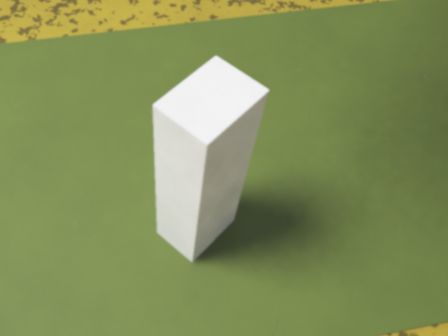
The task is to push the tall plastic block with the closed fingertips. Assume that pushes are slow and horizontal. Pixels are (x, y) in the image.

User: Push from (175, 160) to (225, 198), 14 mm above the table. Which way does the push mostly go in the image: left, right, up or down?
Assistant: right

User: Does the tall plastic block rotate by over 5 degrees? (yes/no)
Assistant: yes
